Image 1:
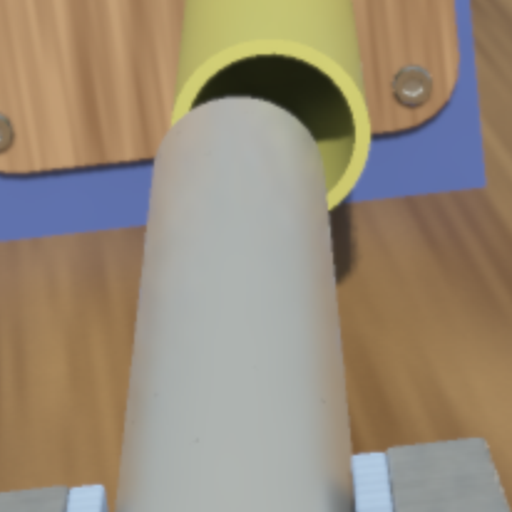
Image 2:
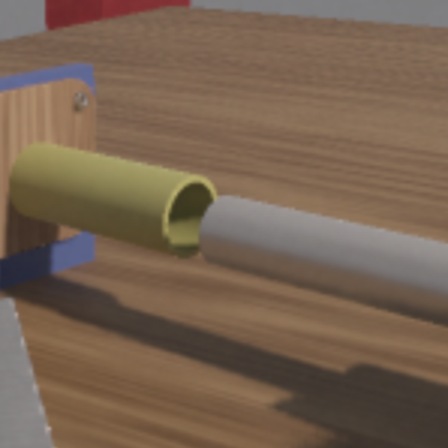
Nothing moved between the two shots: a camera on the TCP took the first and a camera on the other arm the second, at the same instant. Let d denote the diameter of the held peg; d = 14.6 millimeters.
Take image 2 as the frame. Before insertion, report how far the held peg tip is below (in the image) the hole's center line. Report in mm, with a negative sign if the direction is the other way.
+1
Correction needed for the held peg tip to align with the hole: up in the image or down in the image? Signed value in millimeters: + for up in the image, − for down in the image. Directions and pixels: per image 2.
+1
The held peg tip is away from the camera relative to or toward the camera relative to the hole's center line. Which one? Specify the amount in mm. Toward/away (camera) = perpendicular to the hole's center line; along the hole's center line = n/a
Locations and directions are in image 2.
toward, 3 mm
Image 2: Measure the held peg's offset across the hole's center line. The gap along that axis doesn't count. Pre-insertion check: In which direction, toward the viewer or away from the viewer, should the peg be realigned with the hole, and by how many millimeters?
Away from the viewer, 3 mm
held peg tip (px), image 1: (238, 179)
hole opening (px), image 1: (270, 135)
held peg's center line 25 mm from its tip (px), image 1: (238, 289)
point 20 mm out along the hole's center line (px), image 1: (271, 212)
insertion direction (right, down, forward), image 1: [-0.05, -0.40, 0.91]
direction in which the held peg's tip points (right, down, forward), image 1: [-0.06, -0.40, 0.91]
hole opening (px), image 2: (191, 217)
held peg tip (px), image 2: (221, 230)
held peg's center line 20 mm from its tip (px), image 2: (303, 250)
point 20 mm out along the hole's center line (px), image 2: (268, 235)
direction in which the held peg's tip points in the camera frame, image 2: [-0.68, -0.20, 0.71]
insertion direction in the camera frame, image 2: [-0.67, -0.20, 0.71]
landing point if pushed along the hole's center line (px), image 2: (182, 220)
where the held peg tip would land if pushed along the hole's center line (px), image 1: (239, 140)
